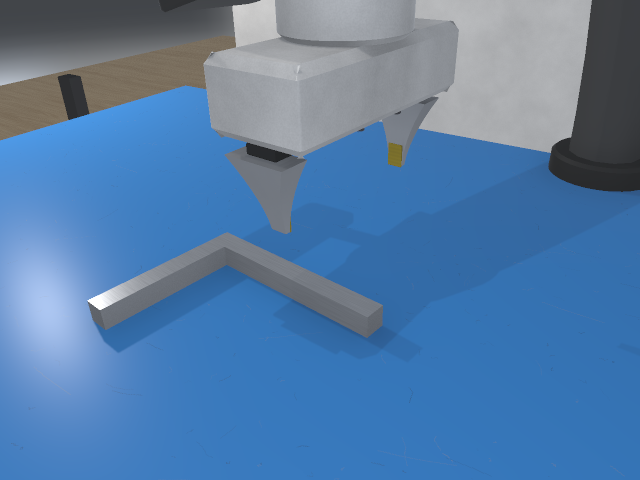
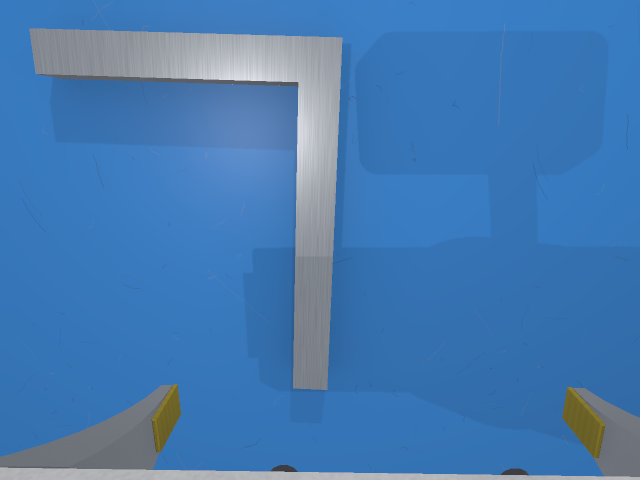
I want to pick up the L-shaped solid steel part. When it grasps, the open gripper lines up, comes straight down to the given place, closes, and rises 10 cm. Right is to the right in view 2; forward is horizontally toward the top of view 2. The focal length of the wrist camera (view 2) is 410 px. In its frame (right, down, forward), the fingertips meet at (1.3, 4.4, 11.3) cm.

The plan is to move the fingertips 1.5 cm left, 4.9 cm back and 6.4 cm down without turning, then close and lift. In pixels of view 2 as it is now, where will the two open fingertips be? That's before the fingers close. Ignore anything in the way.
(207, 402) and (436, 404)

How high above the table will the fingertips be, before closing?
0.7 cm

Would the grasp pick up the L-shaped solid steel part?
No.

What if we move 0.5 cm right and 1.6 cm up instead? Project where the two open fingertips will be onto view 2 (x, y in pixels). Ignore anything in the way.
(178, 441) and (624, 446)
